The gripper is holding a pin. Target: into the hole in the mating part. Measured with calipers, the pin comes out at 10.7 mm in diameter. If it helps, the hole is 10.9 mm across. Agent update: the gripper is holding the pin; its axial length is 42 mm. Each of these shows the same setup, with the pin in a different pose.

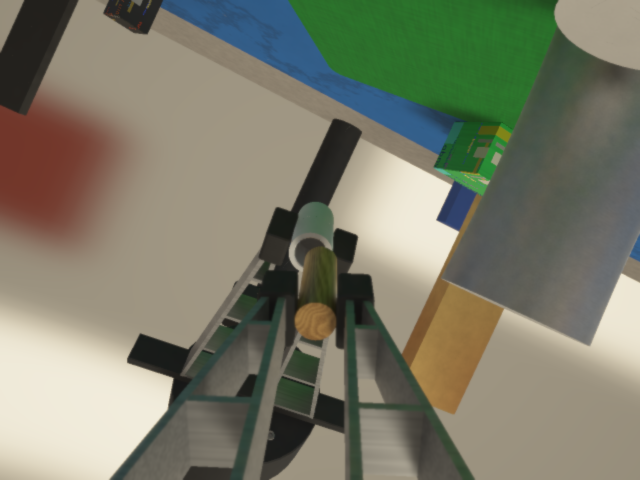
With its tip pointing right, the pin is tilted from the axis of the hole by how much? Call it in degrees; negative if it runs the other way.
0
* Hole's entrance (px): [310, 253]
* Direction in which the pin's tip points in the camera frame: [0.03, -0.32, 0.95]
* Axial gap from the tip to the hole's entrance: 4.2 mm

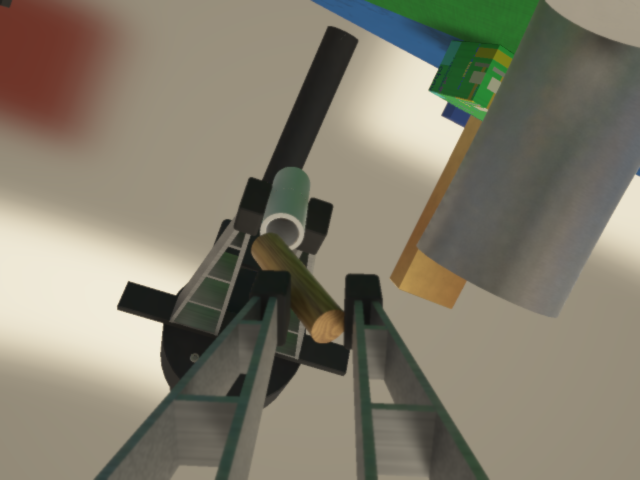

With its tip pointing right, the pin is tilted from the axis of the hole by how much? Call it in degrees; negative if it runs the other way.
-29
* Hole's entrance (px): [282, 232]
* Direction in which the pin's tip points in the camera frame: [-0.46, -0.48, 0.75]
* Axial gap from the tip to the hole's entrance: 10.0 mm

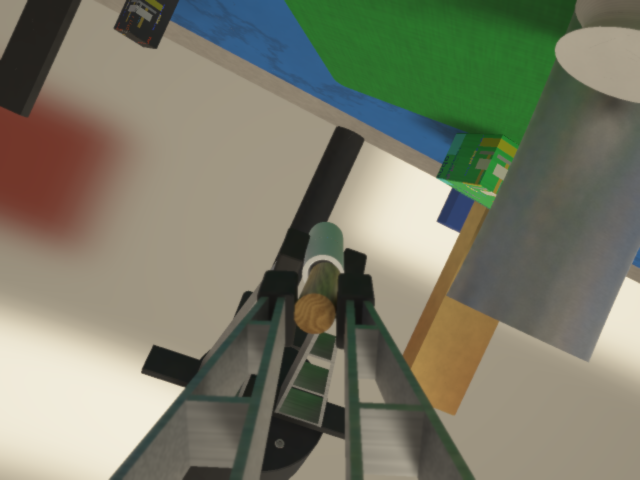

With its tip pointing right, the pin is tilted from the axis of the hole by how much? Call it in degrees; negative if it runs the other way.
3
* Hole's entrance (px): [322, 274]
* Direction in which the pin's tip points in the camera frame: [0.08, -0.15, 0.99]
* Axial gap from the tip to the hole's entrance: 11.7 mm

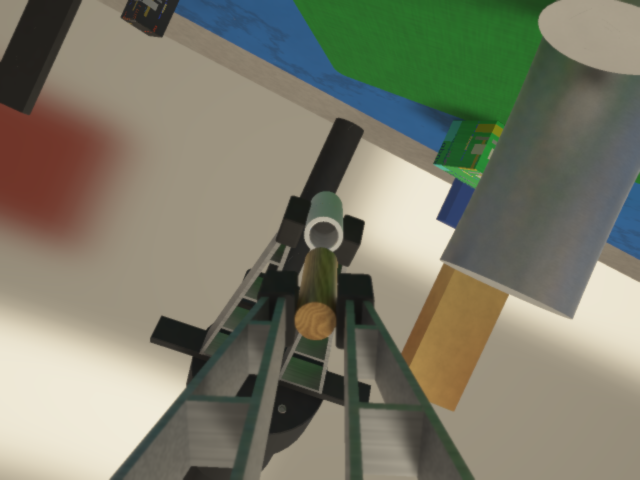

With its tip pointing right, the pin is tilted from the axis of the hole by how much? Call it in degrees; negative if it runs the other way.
0
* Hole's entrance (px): [323, 235]
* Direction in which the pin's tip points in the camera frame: [0.04, -0.32, 0.95]
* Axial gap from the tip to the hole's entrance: 28.6 mm

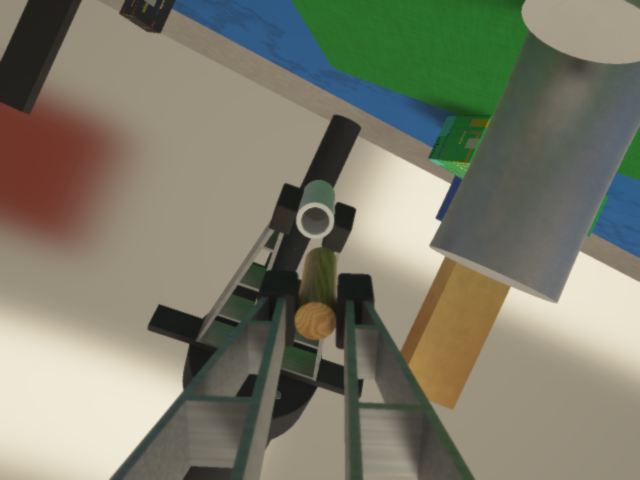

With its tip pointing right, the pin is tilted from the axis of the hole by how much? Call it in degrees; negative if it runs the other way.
0
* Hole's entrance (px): [315, 220]
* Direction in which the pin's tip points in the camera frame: [0.04, -0.32, 0.95]
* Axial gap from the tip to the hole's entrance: 36.3 mm

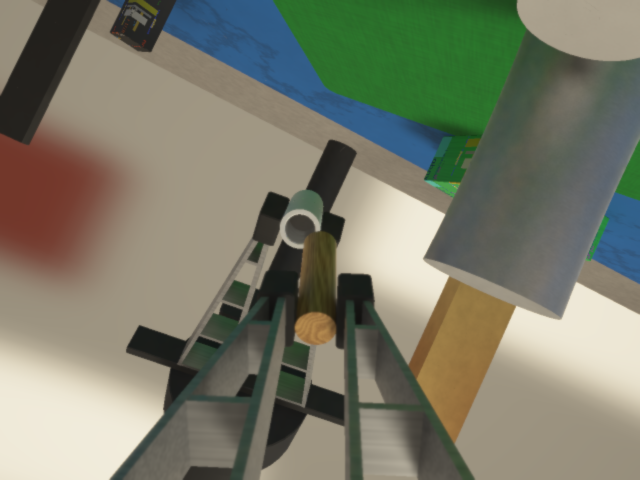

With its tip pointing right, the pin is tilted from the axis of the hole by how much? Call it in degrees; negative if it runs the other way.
0
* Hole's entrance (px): [299, 229]
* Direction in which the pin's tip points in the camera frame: [0.03, -0.50, 0.87]

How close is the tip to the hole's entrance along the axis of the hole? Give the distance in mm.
Can't tell exactly from nearly end-on: roughly 7 to 28 mm. A side view would settle it.

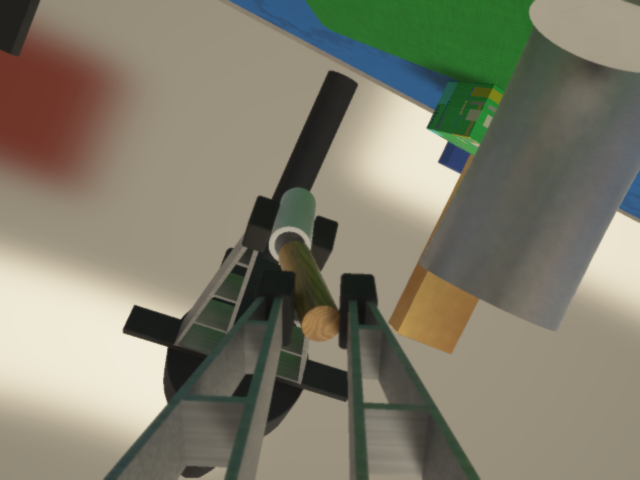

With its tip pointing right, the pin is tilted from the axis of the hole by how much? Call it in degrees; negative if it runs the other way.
-14
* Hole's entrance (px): [289, 246]
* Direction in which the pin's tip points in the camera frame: [-0.21, -0.39, 0.90]
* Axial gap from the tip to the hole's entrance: 12.0 mm
